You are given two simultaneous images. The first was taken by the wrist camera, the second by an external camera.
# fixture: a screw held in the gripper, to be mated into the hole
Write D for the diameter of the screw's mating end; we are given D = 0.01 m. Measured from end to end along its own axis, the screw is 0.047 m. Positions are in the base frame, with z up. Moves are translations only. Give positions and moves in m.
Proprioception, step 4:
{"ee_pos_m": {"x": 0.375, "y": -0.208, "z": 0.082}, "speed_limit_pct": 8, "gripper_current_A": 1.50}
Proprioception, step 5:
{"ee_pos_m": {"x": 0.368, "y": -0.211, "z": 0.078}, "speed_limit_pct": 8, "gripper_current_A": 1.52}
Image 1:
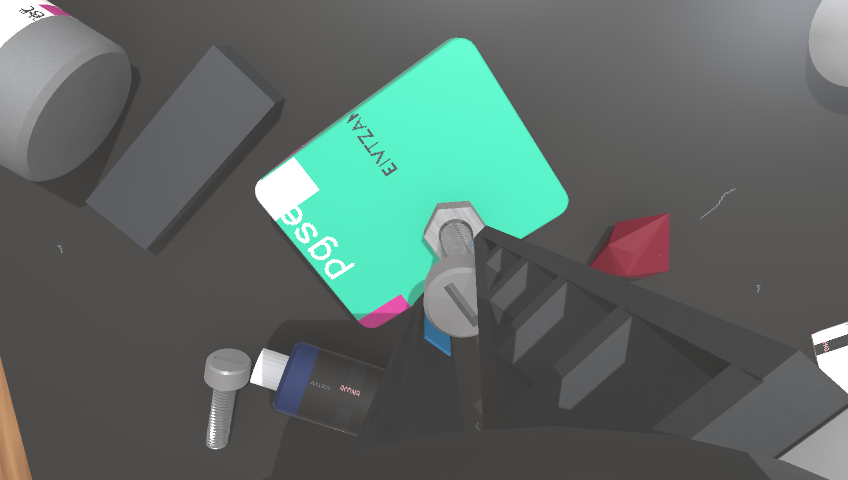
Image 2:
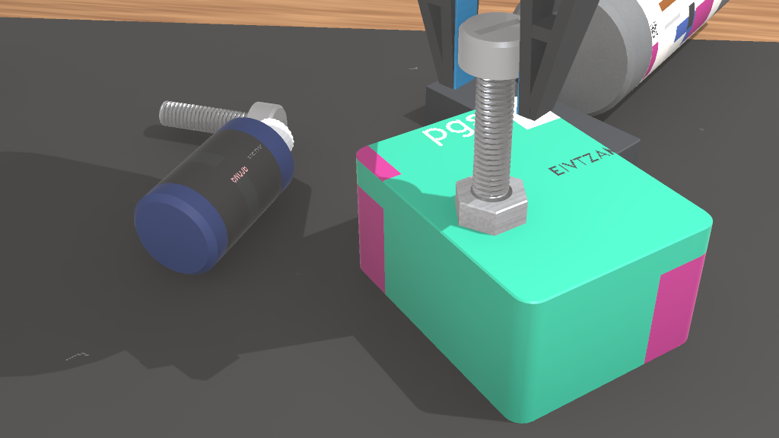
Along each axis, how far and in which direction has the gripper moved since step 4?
{"x": -0.007, "y": -0.003, "z": -0.004}

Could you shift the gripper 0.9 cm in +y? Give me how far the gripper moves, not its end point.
{"x": 0.000, "y": 0.009, "z": 0.000}
